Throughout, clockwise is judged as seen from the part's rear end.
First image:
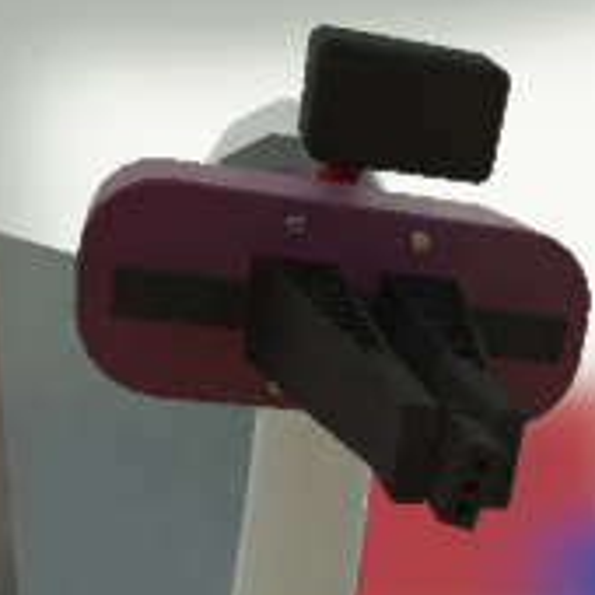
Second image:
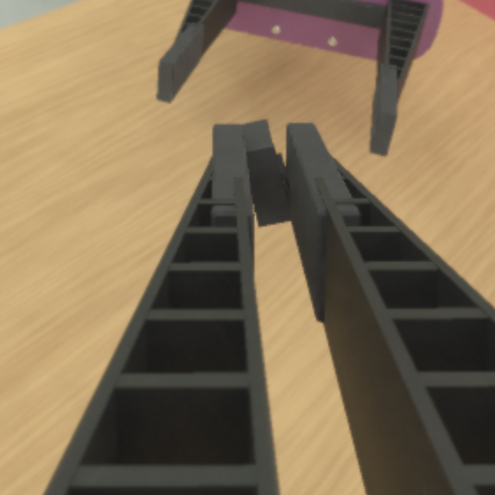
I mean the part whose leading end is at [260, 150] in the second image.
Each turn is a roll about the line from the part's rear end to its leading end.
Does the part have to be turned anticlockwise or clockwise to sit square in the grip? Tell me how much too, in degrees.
13° clockwise

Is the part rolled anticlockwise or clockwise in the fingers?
Anticlockwise
